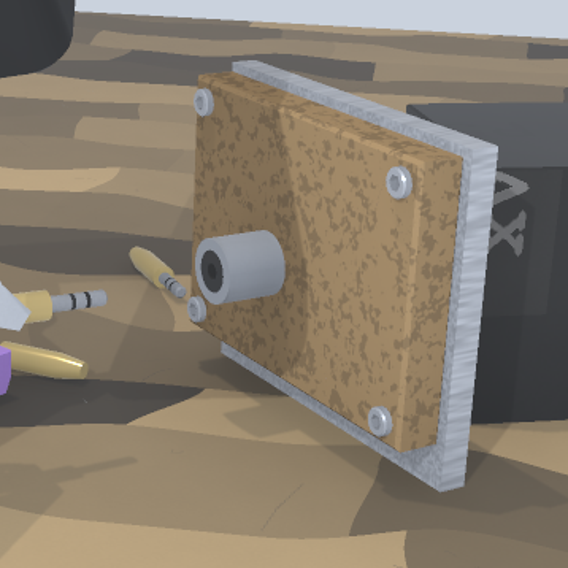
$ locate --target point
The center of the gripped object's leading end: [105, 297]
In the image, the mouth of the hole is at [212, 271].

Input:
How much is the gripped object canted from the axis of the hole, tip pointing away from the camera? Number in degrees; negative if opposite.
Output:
-0.9
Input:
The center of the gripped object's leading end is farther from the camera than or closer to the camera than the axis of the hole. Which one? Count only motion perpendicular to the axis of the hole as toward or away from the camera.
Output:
Closer
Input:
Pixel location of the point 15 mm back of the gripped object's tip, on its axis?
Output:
[41, 305]
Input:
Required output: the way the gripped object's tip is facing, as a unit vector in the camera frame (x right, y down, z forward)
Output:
[0.87, -0.13, 0.47]
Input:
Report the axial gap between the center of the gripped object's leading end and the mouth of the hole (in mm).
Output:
30.2 mm
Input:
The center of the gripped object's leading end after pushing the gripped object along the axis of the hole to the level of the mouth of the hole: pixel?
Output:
[223, 278]
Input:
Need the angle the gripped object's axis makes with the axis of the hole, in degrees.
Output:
1.7°
